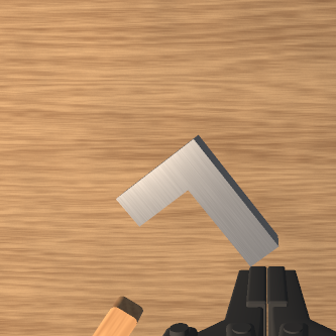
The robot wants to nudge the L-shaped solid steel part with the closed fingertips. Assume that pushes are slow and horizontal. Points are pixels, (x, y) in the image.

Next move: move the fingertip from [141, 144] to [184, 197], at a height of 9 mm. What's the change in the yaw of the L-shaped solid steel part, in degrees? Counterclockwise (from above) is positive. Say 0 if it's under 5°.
14
